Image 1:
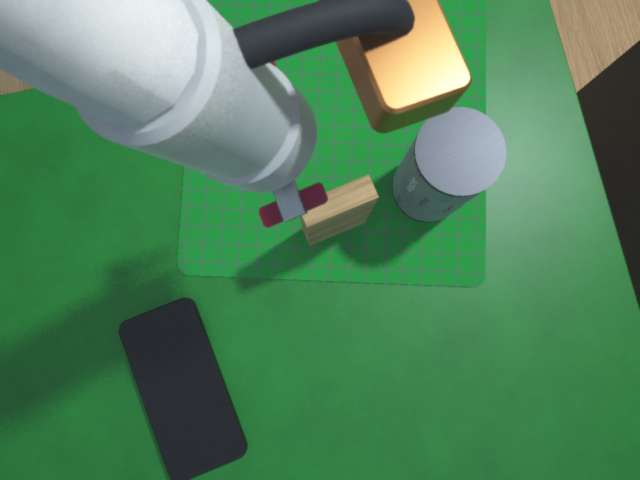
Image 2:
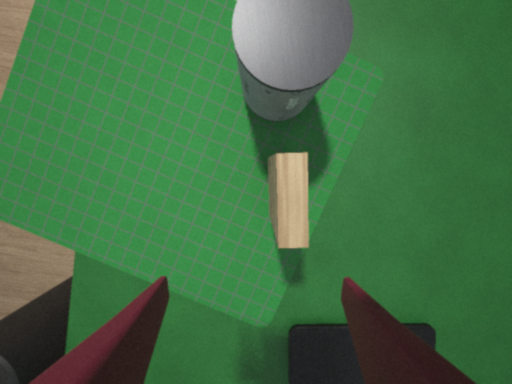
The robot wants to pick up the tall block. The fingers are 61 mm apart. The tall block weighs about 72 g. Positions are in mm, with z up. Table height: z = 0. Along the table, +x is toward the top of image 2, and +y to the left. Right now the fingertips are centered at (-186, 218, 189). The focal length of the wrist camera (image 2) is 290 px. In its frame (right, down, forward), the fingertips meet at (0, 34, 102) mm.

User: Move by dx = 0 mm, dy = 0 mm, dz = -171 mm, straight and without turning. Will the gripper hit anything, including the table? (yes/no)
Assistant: yes

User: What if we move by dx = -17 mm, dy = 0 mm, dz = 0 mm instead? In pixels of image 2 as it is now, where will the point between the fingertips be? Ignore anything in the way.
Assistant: (255, 332)

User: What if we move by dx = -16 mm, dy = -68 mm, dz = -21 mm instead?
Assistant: (412, 302)

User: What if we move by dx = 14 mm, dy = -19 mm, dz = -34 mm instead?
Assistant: (297, 227)

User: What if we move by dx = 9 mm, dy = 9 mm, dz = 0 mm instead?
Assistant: (229, 262)

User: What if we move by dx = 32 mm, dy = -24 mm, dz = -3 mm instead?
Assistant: (322, 196)

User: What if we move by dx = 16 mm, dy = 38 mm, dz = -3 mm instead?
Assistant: (147, 239)

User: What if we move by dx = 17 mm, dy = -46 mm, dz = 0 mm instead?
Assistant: (388, 240)
